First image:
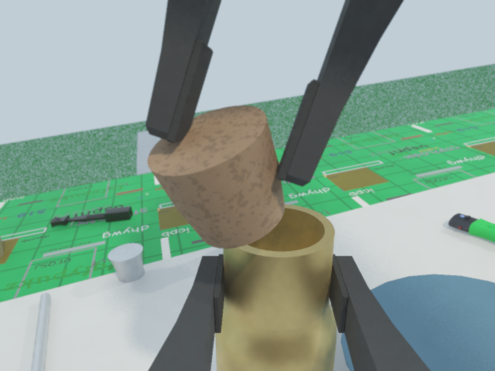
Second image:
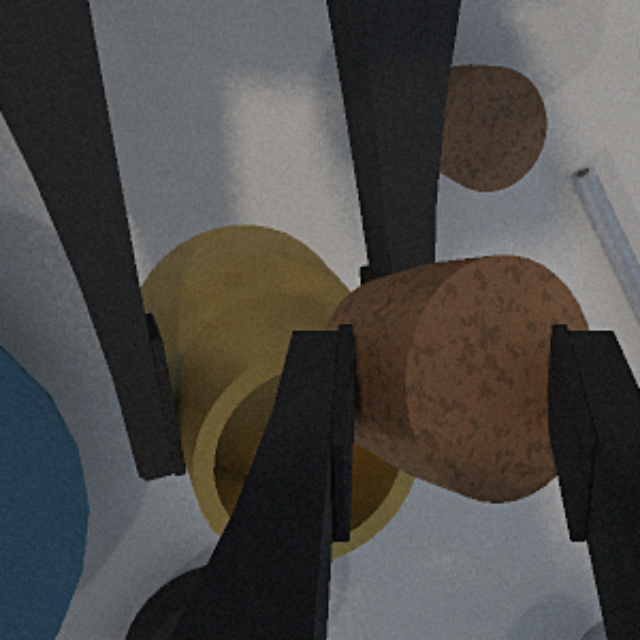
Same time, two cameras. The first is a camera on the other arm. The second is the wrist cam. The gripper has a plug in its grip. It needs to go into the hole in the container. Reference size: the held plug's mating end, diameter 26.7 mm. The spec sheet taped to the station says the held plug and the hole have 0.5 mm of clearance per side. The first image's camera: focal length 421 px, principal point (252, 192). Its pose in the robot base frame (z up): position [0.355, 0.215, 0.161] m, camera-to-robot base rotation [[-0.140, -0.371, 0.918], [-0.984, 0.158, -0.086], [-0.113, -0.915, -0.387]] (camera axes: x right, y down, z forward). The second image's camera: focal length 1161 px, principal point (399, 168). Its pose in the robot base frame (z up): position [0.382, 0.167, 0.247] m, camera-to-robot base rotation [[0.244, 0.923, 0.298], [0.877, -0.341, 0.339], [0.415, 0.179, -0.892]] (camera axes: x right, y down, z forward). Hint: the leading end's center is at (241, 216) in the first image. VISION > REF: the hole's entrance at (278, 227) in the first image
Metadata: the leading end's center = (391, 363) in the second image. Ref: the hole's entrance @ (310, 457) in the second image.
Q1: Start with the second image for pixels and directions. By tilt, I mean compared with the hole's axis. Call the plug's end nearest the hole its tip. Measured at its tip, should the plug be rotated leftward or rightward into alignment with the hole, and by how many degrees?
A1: Rightward, 17.1°
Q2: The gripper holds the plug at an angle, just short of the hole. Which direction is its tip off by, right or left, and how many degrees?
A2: Left, 17.1 degrees
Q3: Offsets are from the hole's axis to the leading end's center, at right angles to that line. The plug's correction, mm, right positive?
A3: -8.4 mm
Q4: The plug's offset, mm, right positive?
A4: 8.4 mm
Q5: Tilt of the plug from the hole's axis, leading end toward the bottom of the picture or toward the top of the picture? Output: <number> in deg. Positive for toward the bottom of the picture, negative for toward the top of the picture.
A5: 13.4
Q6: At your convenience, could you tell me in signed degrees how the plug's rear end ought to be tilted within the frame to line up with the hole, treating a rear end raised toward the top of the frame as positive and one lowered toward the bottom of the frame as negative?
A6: -13.4°
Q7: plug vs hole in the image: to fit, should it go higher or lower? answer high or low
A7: low
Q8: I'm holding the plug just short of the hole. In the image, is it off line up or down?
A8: up
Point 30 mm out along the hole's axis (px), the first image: (281, 129)
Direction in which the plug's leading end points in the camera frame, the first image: [0.32, 0.77, 0.55]
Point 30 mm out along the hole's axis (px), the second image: (370, 564)
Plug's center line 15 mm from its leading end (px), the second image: (460, 371)
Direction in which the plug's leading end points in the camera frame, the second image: [-0.57, 0.07, 0.82]
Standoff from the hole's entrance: 12.0 mm
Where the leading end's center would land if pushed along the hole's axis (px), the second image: (366, 333)
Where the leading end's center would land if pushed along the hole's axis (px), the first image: (242, 256)
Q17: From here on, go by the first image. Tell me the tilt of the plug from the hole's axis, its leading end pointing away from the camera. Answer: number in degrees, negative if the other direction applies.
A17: 12.1
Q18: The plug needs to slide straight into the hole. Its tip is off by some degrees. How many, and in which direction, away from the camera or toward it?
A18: 12.1 degrees, away from the camera.
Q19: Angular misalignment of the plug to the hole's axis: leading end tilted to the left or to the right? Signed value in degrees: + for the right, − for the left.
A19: 18.5
